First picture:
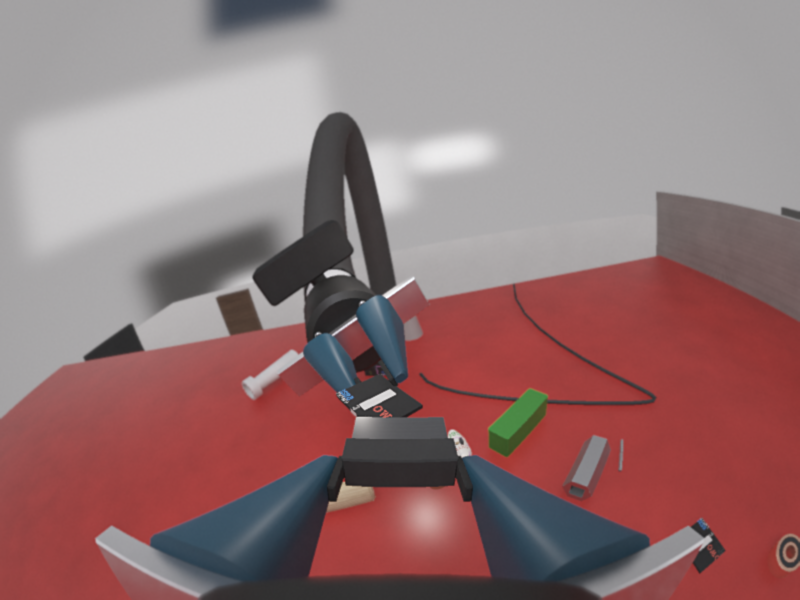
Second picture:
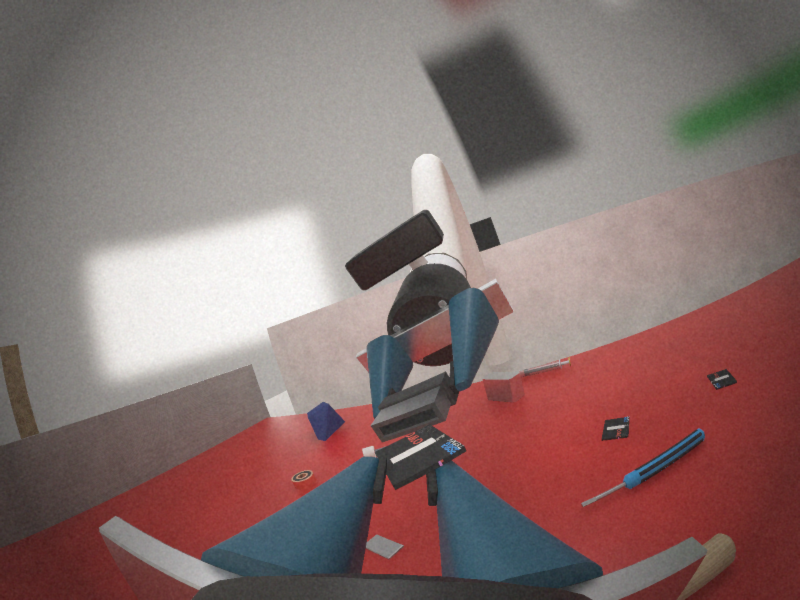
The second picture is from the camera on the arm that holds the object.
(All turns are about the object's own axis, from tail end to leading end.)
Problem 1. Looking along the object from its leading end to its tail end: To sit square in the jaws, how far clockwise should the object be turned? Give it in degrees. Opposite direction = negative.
-26
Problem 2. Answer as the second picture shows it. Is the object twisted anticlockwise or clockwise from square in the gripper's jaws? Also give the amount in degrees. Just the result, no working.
Anticlockwise, 26°
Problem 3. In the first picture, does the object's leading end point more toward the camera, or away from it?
Toward
